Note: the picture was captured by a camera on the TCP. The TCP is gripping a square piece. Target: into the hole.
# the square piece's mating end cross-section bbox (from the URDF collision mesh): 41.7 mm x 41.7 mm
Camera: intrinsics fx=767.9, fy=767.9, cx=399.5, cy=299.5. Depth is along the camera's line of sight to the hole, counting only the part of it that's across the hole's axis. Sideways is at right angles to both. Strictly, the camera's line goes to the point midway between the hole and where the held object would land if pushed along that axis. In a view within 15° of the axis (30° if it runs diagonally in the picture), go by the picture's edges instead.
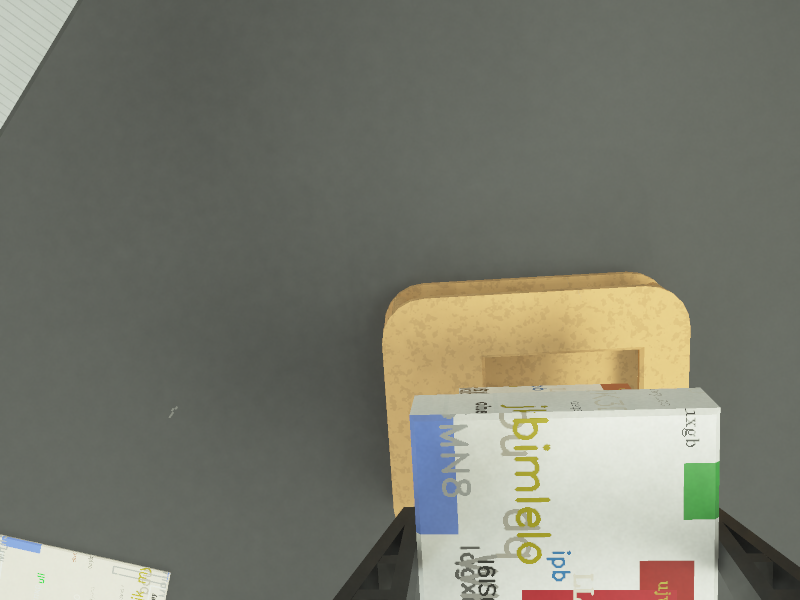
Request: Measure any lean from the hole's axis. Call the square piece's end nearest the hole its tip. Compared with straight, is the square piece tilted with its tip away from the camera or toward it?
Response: It's tilted with its tip away from the camera.
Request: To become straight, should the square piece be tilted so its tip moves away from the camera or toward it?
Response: It should be tilted so its tip moves toward the camera.
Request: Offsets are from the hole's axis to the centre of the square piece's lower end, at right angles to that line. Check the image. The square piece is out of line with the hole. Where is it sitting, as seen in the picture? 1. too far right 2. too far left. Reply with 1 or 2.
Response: 2
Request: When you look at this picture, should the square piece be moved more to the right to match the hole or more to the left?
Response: right
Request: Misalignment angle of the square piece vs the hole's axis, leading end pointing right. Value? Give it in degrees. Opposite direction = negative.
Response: 3
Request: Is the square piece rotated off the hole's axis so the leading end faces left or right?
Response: right
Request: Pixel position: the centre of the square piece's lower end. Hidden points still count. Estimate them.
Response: (544, 462)
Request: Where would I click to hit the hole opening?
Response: (563, 426)
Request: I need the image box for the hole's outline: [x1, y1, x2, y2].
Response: [485, 350, 640, 498]
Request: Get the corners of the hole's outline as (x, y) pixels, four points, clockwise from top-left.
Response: (485, 358), (640, 350), (638, 491), (490, 498)
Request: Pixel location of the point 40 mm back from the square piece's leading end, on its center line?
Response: (561, 536)
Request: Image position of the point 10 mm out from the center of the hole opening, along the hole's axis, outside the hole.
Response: (570, 441)
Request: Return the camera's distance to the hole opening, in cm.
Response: 22.4 cm
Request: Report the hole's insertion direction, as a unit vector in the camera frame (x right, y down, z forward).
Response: [0.02, -0.24, 0.97]
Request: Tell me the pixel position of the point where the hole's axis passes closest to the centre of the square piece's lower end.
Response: (578, 458)
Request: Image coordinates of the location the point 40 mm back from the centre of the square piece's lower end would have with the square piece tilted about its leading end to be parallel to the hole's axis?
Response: (576, 549)
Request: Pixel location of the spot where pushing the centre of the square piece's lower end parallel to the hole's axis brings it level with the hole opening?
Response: (532, 430)
